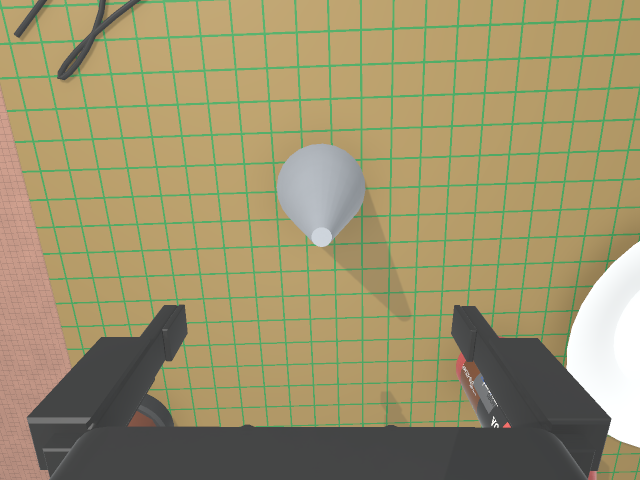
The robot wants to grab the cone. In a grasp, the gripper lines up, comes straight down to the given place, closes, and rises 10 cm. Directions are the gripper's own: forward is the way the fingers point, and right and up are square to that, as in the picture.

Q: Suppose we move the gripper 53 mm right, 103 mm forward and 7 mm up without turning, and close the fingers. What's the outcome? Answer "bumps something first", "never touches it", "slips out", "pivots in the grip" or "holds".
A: bumps something first

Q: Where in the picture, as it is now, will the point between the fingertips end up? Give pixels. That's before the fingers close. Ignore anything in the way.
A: (403, 230)

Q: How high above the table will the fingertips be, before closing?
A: 119 mm
